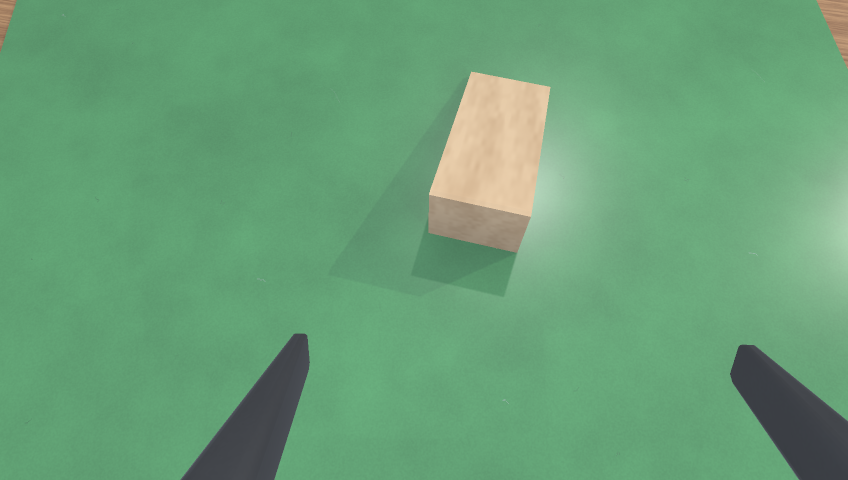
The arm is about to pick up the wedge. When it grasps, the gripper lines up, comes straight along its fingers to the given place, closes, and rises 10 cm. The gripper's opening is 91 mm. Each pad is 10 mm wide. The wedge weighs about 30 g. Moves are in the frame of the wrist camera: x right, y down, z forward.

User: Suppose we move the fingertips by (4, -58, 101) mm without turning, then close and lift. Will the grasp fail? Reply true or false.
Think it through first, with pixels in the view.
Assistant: Open fingertips: (370, 152) and (602, 157)
Their height above the table: 13 mm
Way in: clear.
The fingers overlap it by 35 mm from their tips.
Width at the pads: 42 mm
Once gripped, the pads press on it head-on.
Weight: about 30 g
Center of mass: (489, 166)
The pads can hold that.
Answer: false

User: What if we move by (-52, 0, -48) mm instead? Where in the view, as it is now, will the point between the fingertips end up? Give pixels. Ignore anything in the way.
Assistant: (183, 429)

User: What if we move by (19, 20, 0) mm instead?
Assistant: (611, 448)

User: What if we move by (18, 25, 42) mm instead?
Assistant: (558, 413)
